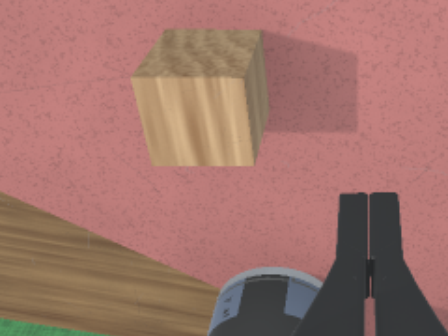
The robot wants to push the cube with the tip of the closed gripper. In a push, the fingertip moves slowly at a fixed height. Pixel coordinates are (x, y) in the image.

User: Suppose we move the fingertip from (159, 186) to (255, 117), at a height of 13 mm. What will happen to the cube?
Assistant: It slides, and turns counterclockwise by about 20° (seen from above).

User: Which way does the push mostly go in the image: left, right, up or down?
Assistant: right
